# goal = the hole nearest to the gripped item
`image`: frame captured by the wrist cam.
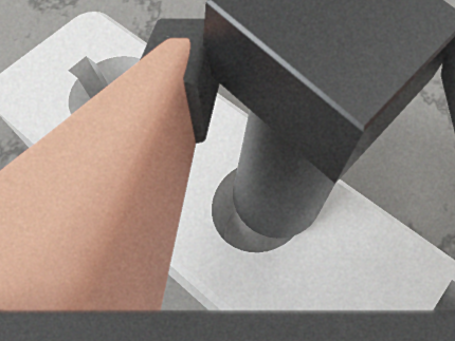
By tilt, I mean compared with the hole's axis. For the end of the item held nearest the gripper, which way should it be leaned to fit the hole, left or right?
left

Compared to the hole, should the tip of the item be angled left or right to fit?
Right.

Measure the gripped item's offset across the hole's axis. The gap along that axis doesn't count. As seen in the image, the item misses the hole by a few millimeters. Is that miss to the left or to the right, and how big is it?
To the right, 5 mm

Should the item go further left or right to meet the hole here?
left

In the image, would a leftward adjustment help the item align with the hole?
Yes
